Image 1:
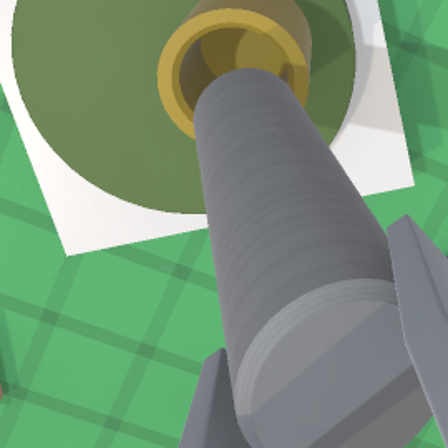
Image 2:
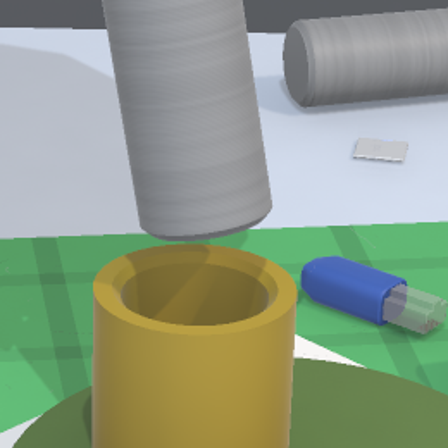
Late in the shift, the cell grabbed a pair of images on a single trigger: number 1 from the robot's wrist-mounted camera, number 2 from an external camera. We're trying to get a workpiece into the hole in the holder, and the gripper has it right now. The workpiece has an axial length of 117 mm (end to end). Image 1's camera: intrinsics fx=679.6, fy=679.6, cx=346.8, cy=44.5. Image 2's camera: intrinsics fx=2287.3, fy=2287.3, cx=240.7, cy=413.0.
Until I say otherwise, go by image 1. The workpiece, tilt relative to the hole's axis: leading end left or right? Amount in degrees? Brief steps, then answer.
Leading end at (246, 116)
50 mm back along its center line: (272, 186)
If it were straight, that would be at (221, 201)
The difference has a component of 43.4 px right
At about 4.38 px/mm, that's 43.4 / 4.38 = 9.9 mm
Its back end leans asin(9.9 / 50) = 11° that way, so its leading end points left
Final answer: 11° left
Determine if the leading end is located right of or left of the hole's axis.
Right
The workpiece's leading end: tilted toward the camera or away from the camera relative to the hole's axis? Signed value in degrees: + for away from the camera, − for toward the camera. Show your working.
Leading end at (246, 116)
50 mm back along its center line: (272, 186)
If it were straight, that would be at (221, 201)
The difference has a component of 26.7 px toward the camera
At about 3.93 px/mm, that's 26.7 / 3.93 = 6.8 mm
Its back end leans asin(6.8 / 50) = 8° that way, so its leading end points away from the camera
Final answer: 8
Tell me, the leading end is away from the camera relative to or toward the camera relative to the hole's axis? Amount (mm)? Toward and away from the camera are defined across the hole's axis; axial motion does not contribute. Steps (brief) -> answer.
Image 1: leading end at (246, 116), hole at (233, 82)
Image 2: leading end at (207, 223), hole at (195, 287)
Let g be the gap along the axis, d the offset away from image 1's camera, and s the offset to the right in image 1
s ≈ 7.2 mm
In image 1 it looks 8.3 mm out along the axis: 0.36 g + 0.93 d - 0.04 s = 8.3
In image 2 it looks 15.0 mm out along the axis: 0.9 g + 0.11 d + 0.43 s = 15.0
Solving: g = 12.7 mm, d = 4.3 mm
Final answer: 4.3 mm away
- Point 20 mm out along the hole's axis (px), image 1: (224, 105)
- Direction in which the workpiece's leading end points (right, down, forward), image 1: [-0.26, -0.22, 0.94]
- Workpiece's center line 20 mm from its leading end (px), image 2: (194, 139)
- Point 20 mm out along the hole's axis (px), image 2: (197, 208)
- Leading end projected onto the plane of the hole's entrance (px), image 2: (206, 272)
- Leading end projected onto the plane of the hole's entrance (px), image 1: (251, 101)
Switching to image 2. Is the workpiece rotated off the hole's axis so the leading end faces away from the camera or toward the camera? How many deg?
9° toward
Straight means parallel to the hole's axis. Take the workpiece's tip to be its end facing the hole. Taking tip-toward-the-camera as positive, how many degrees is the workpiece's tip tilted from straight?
9 degrees
